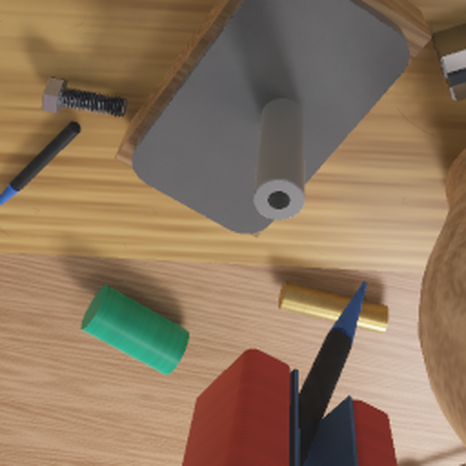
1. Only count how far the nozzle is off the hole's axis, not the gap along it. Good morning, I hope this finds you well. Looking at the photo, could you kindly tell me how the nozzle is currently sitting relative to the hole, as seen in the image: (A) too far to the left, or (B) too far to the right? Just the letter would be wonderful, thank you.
B
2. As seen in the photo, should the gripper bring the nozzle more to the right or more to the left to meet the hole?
It should bring it more to the left.
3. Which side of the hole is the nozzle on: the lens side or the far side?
the lens side
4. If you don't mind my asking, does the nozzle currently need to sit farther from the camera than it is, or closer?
farther
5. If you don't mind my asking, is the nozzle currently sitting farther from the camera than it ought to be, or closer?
closer
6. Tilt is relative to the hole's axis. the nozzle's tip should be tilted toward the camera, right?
yes
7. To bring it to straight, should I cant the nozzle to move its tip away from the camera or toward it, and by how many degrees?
Tip toward the camera, 14°
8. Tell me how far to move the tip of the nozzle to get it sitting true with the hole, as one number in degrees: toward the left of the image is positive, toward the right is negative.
18°
